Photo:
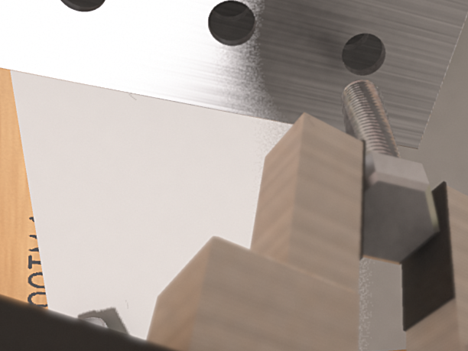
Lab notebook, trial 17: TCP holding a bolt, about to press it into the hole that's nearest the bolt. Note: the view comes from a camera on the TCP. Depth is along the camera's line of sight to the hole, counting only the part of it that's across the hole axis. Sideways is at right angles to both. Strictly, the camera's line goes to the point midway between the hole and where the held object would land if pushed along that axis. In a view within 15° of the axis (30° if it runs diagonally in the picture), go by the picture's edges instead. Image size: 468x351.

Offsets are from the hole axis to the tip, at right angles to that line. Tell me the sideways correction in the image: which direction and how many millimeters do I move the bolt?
Right, 5.6 mm
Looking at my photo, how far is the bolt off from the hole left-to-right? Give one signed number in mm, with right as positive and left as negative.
-5.6 mm
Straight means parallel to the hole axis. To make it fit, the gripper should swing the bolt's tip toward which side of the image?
Left
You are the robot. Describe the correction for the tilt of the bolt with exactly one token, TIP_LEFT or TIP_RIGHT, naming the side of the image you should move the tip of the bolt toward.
TIP_LEFT
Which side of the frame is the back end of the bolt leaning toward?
Left
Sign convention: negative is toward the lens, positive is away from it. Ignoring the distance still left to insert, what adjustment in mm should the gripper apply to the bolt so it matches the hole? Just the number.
-4.0
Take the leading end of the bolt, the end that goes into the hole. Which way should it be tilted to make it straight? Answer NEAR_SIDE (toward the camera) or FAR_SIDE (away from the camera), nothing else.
NEAR_SIDE
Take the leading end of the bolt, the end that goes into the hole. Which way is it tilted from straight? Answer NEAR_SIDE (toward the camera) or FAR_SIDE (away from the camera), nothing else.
FAR_SIDE
